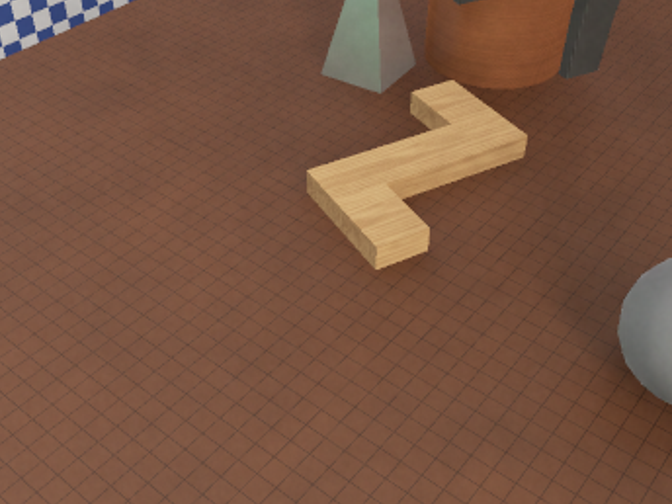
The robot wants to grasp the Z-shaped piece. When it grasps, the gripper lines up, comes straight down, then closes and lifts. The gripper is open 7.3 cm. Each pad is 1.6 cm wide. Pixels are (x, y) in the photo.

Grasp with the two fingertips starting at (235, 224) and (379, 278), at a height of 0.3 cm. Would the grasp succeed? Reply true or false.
false
